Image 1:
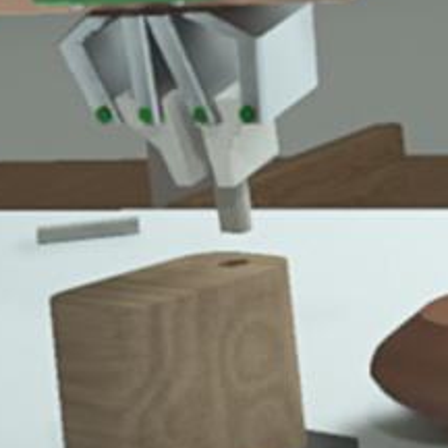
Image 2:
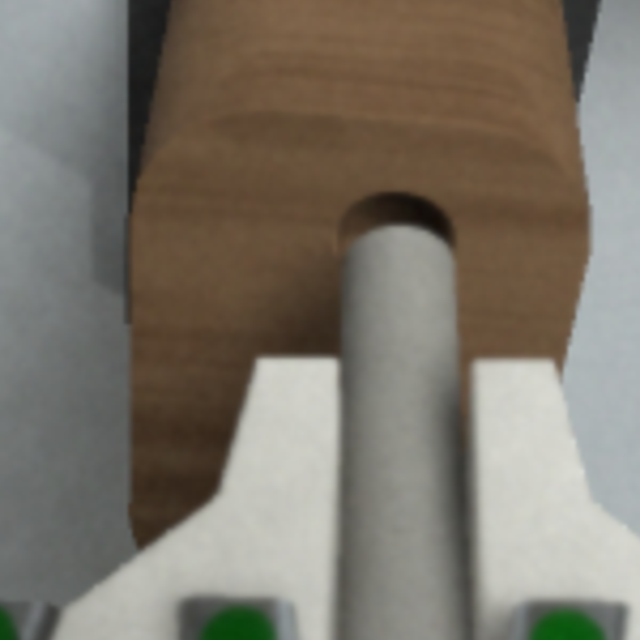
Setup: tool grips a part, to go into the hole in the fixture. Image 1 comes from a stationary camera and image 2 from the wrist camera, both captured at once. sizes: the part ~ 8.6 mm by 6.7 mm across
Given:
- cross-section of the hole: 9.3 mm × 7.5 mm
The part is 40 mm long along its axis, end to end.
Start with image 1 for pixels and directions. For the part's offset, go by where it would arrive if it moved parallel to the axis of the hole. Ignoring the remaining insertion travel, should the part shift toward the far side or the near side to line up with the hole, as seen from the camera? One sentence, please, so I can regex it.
It should shift toward the near side.

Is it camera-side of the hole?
No.

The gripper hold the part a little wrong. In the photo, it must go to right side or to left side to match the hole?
Left side

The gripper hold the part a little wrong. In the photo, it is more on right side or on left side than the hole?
Right side

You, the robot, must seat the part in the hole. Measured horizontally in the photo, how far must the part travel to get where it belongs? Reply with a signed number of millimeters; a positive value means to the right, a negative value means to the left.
-2.6 mm

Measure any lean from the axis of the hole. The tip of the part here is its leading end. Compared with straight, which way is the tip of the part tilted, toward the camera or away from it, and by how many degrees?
Away from the camera, 4°
